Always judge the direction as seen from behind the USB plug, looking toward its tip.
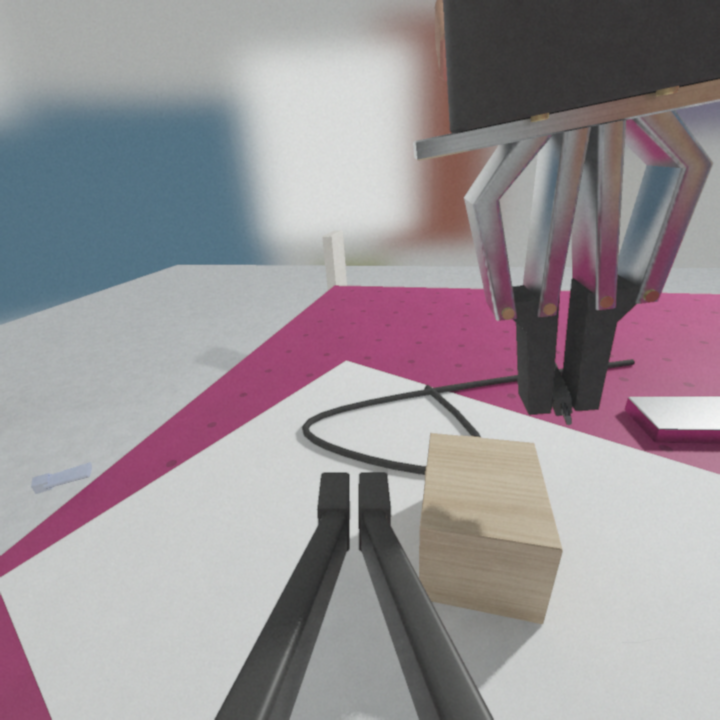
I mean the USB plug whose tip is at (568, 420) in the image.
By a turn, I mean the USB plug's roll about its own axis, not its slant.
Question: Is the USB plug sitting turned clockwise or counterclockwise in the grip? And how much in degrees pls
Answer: 14 deg clockwise
